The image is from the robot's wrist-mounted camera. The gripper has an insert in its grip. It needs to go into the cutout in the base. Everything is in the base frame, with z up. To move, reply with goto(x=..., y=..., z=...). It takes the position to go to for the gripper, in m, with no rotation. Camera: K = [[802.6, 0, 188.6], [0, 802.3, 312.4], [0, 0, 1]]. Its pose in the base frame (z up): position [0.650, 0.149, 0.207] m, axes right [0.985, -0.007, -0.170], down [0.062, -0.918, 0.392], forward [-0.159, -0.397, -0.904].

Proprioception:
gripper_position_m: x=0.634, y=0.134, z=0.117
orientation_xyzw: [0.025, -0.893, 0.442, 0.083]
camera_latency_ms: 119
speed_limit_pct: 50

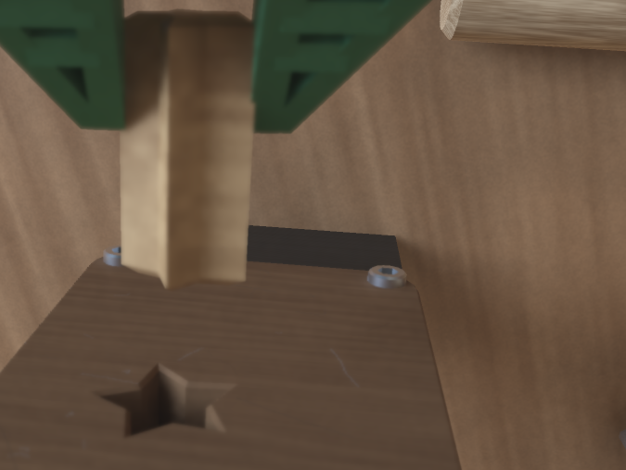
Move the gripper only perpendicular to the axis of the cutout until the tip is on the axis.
goto(x=0.631, y=0.134, z=0.116)
